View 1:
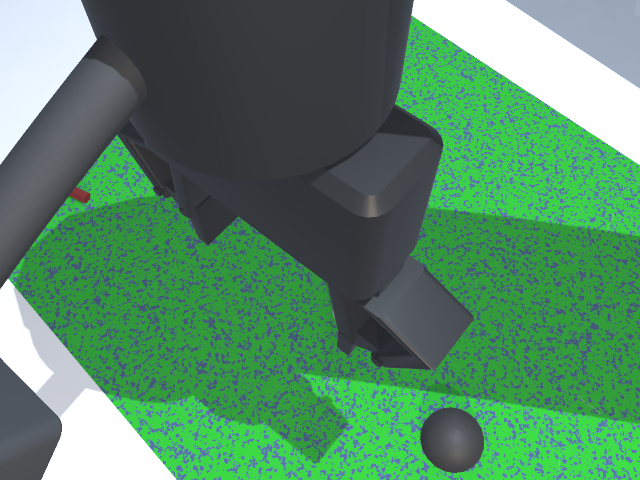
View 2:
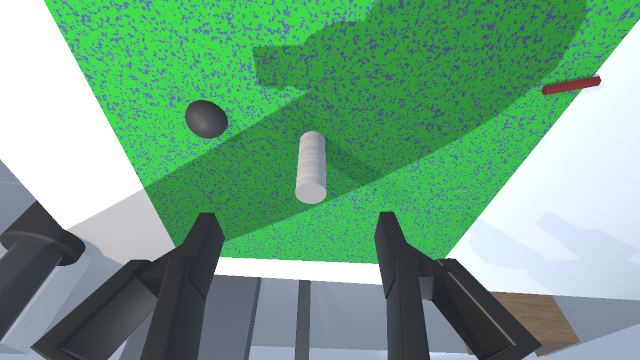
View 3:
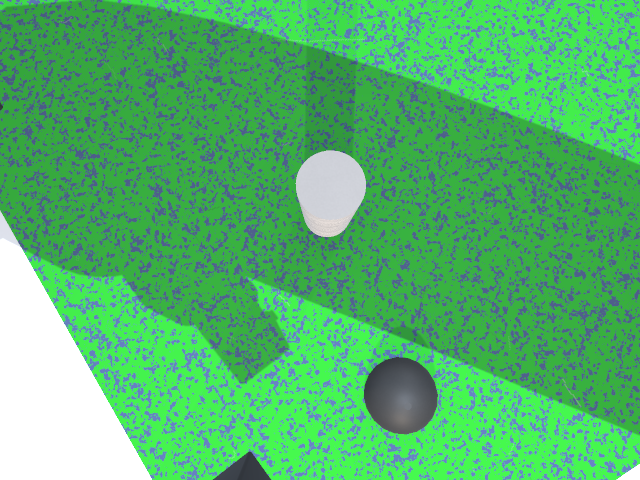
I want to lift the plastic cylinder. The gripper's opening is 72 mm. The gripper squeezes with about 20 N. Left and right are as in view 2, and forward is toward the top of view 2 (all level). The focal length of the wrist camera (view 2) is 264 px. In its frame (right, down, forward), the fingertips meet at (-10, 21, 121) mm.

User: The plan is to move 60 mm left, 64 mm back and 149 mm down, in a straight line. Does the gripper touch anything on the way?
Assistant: Yes
